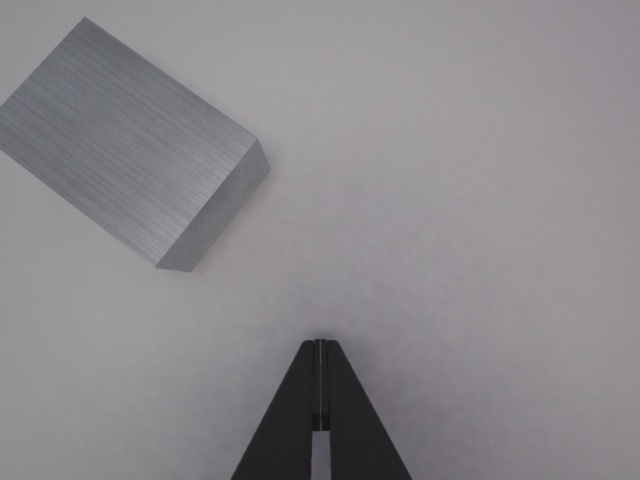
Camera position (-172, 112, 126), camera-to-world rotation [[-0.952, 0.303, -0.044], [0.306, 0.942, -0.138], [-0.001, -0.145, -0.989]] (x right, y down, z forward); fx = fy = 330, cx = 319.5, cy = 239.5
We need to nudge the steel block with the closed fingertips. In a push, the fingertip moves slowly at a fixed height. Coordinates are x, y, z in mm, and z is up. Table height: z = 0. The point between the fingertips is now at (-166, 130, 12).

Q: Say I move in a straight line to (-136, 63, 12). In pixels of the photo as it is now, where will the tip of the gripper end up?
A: (181, 189)

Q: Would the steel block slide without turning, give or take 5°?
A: Yes.

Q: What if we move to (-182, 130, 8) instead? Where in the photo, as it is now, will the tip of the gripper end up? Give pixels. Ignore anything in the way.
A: (362, 330)
